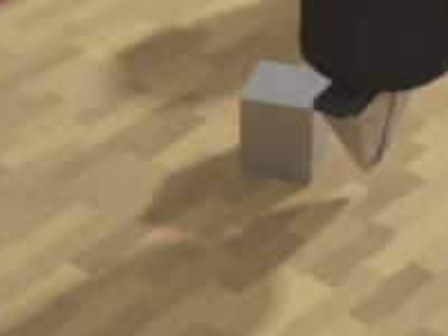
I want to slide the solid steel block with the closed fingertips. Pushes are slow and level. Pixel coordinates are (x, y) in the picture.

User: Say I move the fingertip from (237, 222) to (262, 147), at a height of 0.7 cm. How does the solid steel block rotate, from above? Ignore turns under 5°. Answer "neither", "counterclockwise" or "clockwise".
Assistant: clockwise
